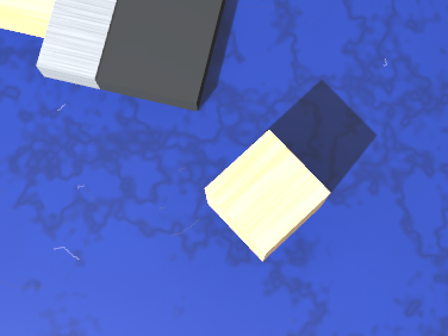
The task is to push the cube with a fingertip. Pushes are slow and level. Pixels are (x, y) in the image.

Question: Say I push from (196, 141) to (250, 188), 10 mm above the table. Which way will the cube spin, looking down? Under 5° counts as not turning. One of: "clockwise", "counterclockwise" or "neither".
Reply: neither
